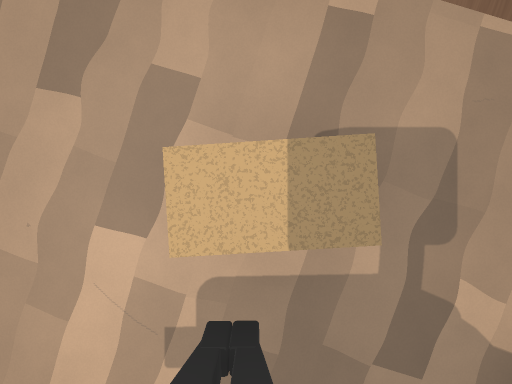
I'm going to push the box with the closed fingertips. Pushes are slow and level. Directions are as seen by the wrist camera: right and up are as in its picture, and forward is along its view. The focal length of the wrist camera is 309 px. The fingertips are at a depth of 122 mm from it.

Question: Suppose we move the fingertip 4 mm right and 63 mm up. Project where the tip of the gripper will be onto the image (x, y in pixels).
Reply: [242, 173]

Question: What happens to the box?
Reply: It slides, and turns clockwise by about 25° (seen from above).

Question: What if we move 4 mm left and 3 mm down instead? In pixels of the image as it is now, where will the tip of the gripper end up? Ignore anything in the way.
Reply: [223, 340]

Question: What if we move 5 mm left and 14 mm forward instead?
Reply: [223, 318]
